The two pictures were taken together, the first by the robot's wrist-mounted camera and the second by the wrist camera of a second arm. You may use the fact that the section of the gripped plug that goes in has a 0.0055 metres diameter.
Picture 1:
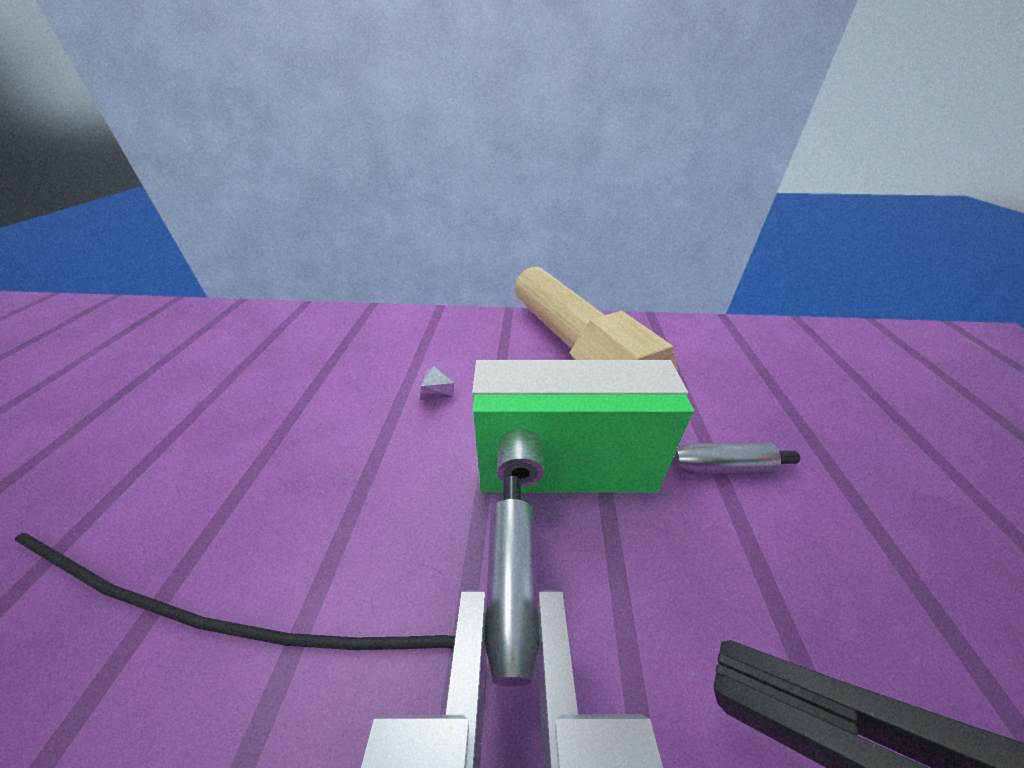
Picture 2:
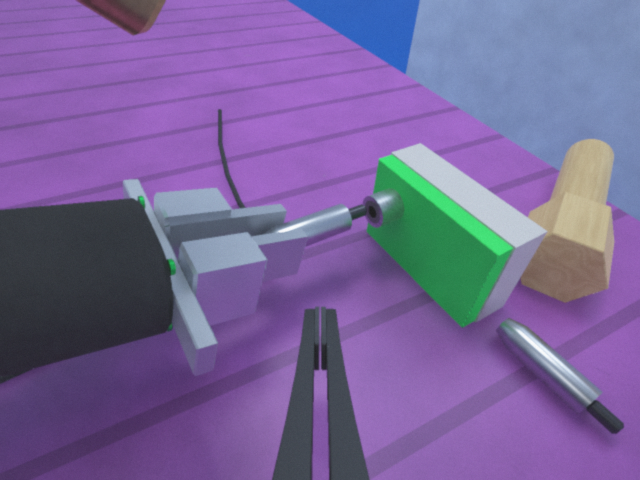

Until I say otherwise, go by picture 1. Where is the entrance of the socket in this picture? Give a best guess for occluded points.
(520, 473)

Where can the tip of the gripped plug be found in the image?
(511, 479)

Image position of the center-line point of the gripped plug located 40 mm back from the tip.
(511, 626)

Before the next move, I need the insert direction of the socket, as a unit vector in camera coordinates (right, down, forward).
[0.00, -0.65, 0.76]

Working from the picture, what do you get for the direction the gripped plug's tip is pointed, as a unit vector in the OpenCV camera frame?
[0.00, -0.64, 0.76]

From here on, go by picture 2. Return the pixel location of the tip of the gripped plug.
(364, 209)

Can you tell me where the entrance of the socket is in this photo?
(372, 211)

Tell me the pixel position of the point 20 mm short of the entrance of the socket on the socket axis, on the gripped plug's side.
(334, 226)

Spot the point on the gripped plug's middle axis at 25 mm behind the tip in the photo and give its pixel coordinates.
(316, 227)

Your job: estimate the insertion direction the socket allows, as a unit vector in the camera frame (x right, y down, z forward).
[0.85, -0.33, 0.40]

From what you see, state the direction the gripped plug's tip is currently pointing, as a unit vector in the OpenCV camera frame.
[0.85, -0.33, 0.41]

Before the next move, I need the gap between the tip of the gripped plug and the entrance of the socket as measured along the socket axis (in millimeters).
2.5 mm

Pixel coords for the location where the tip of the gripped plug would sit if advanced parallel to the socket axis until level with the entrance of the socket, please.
(368, 207)

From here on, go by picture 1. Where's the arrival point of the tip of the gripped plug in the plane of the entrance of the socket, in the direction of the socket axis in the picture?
(511, 472)

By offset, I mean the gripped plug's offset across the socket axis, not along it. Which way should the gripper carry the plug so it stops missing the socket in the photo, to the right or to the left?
It should carry it to the right.

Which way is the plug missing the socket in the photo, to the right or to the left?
It's missing it to the left.

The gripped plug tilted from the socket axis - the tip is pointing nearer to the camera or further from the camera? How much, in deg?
0°
